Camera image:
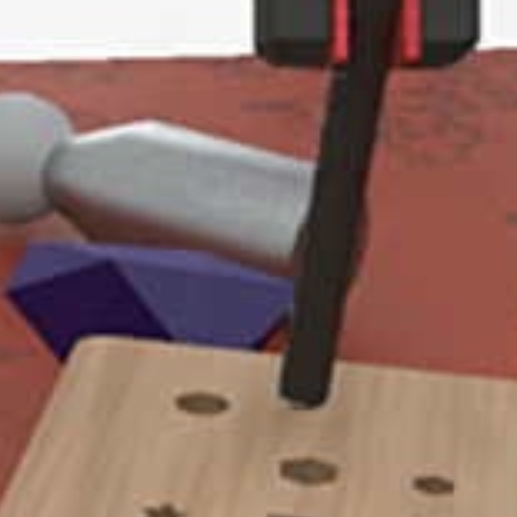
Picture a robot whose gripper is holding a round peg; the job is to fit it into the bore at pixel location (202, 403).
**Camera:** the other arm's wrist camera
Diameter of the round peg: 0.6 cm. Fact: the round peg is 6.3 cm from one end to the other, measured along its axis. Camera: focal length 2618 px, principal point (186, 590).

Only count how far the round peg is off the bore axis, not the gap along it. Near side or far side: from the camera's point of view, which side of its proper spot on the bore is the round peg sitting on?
Far side
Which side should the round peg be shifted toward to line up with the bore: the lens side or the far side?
the lens side
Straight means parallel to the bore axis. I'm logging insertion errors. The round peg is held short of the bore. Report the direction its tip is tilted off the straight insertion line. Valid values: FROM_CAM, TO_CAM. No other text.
FROM_CAM
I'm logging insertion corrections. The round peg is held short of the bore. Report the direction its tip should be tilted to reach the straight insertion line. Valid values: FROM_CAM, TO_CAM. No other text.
TO_CAM
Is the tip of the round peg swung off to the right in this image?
No.
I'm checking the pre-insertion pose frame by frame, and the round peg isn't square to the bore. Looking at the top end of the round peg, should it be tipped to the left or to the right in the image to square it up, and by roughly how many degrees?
To the left, about 4°
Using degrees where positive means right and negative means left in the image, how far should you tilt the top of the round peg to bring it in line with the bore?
-4°
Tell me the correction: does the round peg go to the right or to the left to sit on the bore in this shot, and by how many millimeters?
To the left, 11.3 millimeters
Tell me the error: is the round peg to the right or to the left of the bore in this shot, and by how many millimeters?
To the right, 11.3 millimeters
